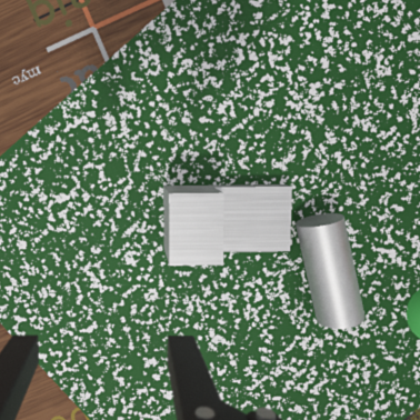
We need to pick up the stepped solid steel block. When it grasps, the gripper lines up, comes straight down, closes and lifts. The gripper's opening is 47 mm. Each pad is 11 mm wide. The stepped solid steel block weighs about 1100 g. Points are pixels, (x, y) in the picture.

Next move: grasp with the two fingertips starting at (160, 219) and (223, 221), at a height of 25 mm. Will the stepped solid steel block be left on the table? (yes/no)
no
